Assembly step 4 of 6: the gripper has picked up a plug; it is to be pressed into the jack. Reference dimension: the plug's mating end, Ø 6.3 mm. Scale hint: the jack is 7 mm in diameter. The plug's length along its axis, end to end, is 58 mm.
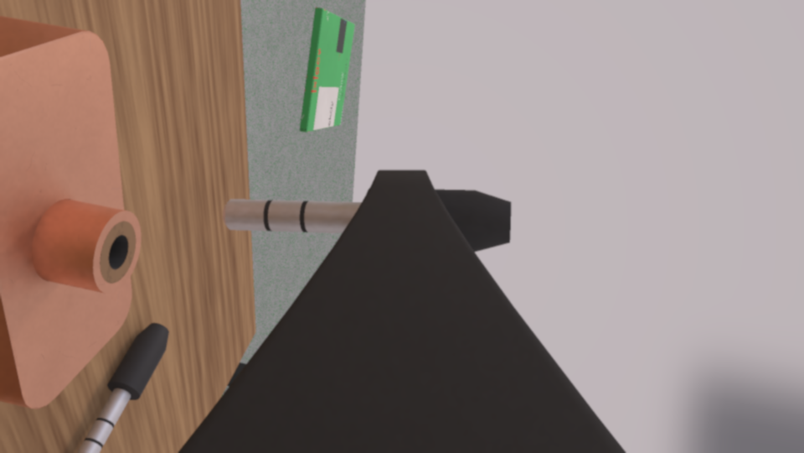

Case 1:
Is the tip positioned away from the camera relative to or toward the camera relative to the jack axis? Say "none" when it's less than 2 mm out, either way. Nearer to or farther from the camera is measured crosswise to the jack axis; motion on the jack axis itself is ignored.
Away
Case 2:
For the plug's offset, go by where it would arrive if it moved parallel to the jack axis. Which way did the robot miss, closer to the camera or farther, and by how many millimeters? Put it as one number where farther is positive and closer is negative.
+6.3 mm
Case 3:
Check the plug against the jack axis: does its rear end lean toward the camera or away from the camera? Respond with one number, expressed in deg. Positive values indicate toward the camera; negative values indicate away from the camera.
4
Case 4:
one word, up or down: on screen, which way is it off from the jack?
up
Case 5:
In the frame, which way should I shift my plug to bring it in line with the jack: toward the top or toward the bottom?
bottom
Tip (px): (227, 214)
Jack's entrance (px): (118, 252)
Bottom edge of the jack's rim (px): (114, 269)
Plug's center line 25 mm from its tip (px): (345, 217)
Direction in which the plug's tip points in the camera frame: [-0.99, -0.03, 0.15]
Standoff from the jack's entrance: 17.6 mm
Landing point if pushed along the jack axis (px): (147, 198)
